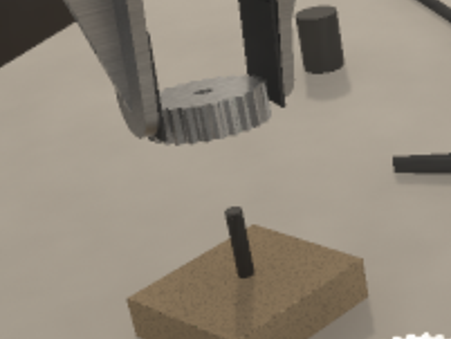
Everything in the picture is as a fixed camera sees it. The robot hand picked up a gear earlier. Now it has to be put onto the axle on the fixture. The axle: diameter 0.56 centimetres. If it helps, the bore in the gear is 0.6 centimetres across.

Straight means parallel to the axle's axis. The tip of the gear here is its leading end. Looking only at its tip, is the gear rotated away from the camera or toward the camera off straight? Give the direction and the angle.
Toward the camera, 7°

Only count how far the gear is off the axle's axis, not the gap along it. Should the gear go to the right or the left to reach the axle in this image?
The right
